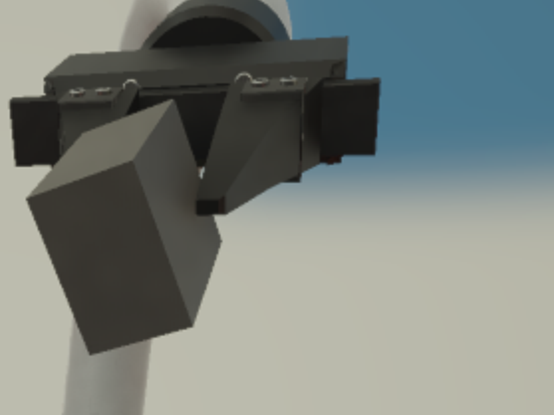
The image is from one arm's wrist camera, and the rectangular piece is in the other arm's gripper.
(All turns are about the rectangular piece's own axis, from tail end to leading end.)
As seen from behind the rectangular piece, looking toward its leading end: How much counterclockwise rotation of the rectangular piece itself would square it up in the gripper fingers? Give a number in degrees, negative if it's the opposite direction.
18
